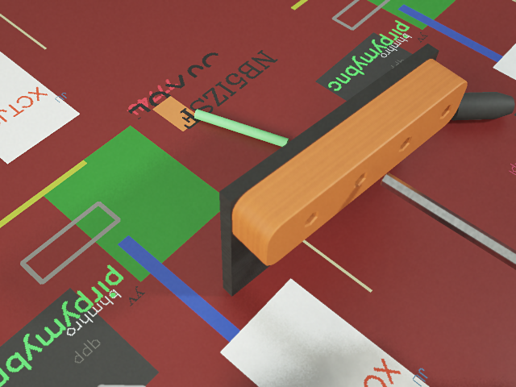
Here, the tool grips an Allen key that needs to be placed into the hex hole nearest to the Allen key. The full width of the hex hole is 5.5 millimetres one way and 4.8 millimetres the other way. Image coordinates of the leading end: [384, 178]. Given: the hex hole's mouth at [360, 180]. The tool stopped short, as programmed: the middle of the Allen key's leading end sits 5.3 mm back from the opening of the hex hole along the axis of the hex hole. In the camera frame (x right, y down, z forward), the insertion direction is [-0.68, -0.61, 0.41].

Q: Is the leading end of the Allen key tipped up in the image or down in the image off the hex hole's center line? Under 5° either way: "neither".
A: Down
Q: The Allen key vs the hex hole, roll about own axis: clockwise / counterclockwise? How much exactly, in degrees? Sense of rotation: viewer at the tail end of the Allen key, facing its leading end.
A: Can't tell exactly from this view: somewhere between 15° clockwise and 16° counterclockwise. A closer look or another angle would help.
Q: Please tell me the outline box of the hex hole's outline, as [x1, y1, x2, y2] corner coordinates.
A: [355, 173, 366, 186]
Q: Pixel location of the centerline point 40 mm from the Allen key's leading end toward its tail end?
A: [500, 250]
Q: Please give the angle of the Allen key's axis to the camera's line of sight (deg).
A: 75°
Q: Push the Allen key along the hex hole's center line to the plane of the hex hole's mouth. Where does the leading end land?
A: [371, 168]
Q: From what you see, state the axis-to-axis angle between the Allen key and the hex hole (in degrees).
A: 6°
